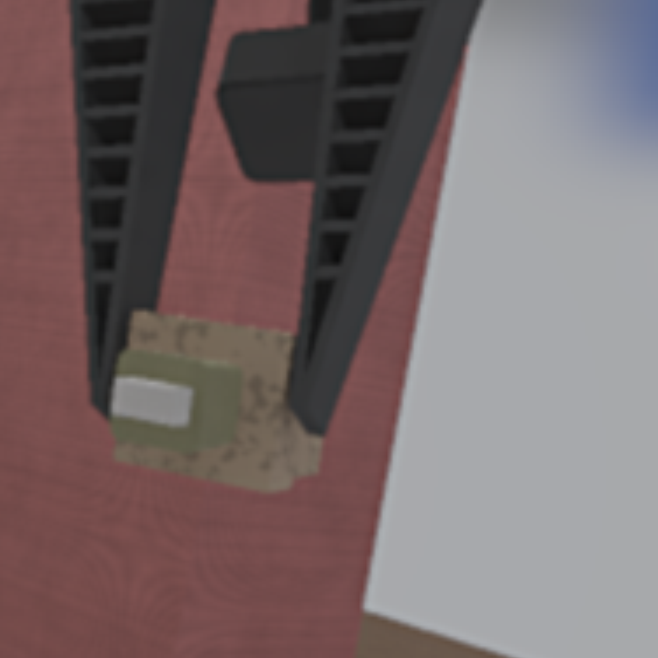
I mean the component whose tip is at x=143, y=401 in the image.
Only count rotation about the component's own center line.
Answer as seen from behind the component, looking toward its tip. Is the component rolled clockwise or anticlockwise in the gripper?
Anticlockwise
